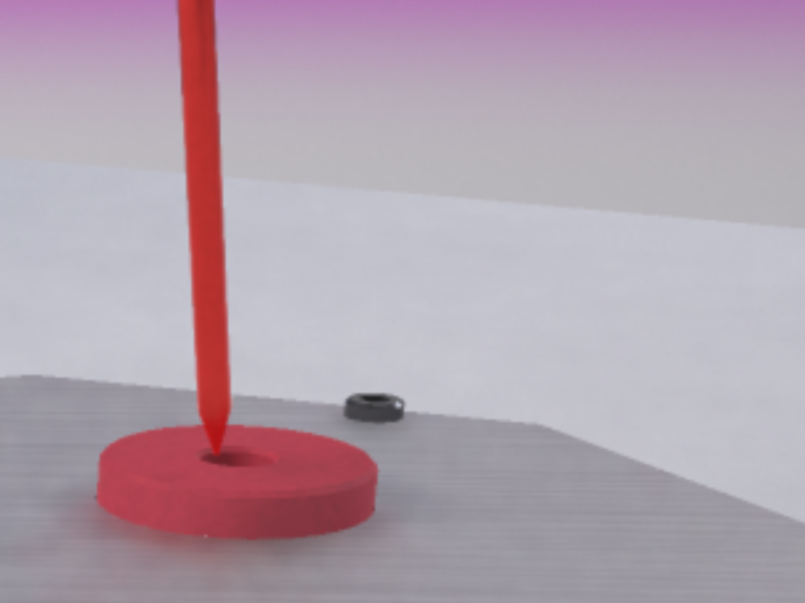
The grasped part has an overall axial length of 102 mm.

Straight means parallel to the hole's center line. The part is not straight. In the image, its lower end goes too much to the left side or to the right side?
right
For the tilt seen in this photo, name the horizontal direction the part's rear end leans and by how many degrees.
Left, 7°
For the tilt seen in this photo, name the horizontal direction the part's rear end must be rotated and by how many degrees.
Right, 7°
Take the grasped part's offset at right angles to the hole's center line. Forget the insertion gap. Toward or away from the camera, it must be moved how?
Away from the camera
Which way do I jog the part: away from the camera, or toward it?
away
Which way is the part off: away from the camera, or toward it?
toward
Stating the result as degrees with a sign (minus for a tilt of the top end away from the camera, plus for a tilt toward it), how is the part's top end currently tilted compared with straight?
+10°
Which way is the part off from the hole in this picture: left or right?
left
